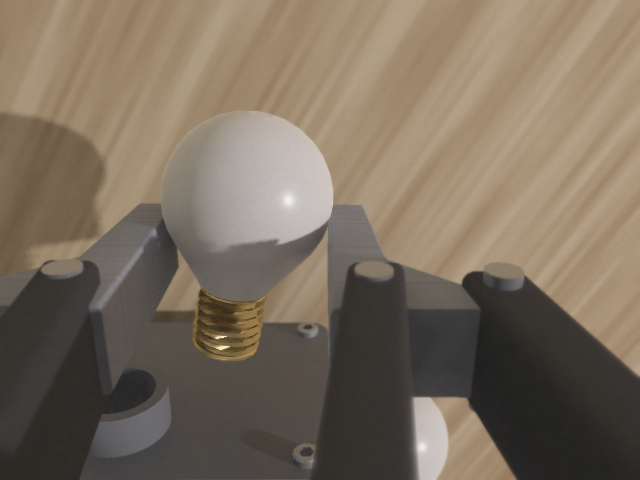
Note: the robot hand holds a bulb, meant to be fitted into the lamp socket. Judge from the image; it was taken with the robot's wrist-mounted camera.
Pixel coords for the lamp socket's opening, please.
(117, 389)

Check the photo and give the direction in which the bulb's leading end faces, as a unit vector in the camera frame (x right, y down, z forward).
[-0.19, 0.91, 0.36]

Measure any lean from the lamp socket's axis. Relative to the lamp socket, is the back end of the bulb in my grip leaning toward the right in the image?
Yes

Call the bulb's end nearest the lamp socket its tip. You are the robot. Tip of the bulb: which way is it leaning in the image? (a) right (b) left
b

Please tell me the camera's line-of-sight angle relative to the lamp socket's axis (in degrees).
56°

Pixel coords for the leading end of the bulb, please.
(225, 344)

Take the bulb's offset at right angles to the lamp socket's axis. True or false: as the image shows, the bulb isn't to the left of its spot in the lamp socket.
True

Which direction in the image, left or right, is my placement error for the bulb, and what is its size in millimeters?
Right, 18.7 mm

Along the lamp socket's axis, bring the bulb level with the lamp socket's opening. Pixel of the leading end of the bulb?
(226, 362)

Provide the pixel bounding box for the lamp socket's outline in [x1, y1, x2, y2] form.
[76, 368, 156, 413]

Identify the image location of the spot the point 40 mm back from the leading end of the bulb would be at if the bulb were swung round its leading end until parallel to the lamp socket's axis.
(211, 119)

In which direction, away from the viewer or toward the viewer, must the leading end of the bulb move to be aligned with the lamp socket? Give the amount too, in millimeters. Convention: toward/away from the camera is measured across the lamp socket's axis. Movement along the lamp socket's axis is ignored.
Toward, 3.4 mm
